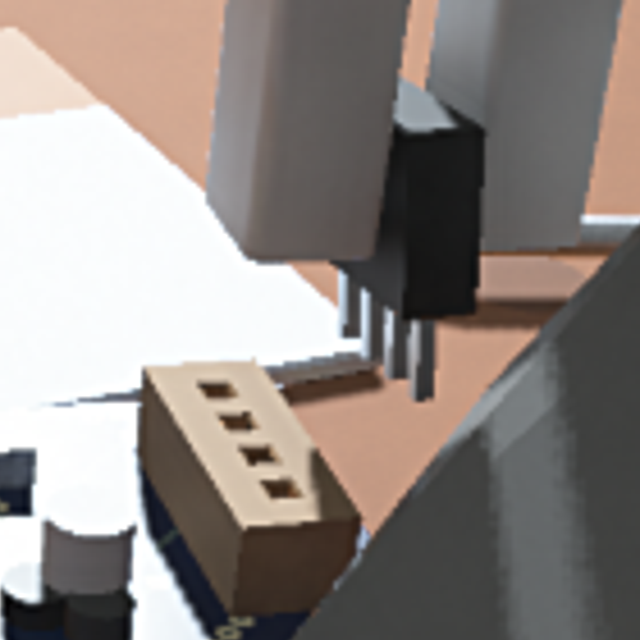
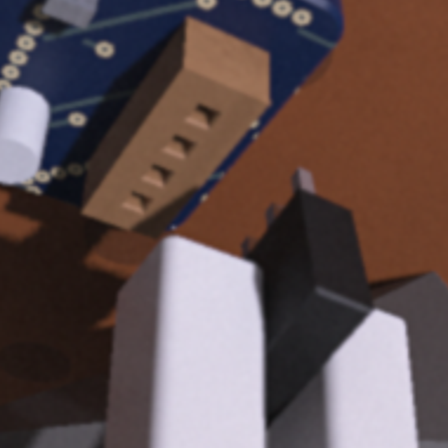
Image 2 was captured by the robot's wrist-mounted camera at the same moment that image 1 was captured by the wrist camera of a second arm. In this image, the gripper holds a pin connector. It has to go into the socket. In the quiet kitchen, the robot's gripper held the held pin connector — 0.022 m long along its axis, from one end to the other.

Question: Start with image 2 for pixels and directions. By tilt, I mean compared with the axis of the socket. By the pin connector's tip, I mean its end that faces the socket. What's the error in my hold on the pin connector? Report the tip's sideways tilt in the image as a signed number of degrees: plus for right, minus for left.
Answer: -3°
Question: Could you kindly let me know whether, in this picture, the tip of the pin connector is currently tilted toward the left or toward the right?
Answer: The tip is tilted toward the left.
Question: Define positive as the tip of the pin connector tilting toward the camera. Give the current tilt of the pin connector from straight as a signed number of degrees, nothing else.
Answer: -11
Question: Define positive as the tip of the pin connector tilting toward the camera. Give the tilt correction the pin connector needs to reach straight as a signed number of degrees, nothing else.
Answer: 11
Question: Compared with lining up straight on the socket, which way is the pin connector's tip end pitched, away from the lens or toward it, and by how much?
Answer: Away from the lens, 11°
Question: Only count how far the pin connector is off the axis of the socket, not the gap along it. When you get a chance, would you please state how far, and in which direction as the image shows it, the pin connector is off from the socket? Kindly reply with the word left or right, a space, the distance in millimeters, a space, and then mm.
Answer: right 10 mm
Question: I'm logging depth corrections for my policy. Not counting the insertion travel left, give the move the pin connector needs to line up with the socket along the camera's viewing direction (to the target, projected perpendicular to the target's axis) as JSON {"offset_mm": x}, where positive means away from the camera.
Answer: {"offset_mm": -4}
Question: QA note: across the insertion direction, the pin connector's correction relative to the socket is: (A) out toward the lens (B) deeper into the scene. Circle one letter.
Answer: A
